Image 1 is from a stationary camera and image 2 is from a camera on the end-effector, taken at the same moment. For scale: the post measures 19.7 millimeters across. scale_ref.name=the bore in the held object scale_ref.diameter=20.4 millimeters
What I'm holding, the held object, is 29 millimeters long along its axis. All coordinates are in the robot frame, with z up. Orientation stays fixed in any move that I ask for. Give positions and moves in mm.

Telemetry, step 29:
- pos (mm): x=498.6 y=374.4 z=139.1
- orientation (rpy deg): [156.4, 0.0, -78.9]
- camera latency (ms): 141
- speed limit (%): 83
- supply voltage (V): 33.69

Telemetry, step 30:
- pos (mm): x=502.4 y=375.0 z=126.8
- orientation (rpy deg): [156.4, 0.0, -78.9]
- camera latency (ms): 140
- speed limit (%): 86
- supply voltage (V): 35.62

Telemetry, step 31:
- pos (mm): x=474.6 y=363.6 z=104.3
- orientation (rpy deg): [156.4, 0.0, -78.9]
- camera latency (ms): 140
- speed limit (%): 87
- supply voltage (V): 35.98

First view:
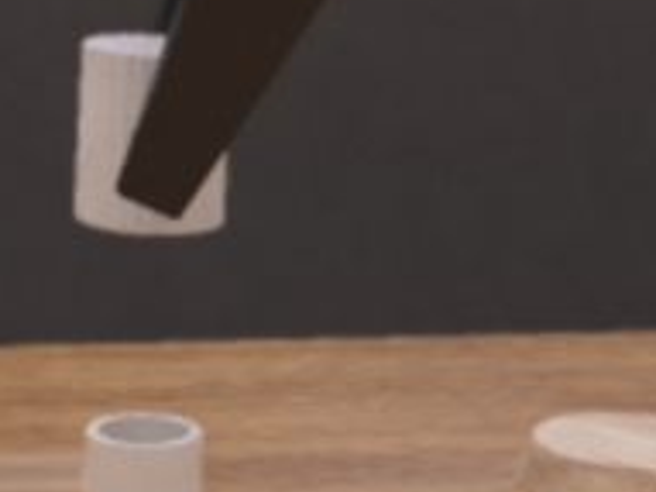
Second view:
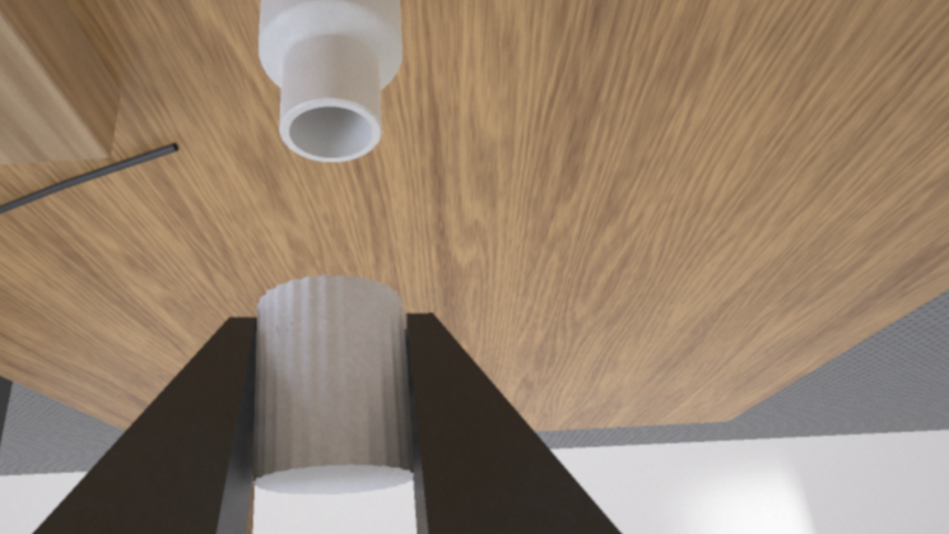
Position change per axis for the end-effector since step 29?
x=-24.0 y=-10.8 z=-34.8
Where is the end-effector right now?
x=474.6 y=363.6 z=104.3
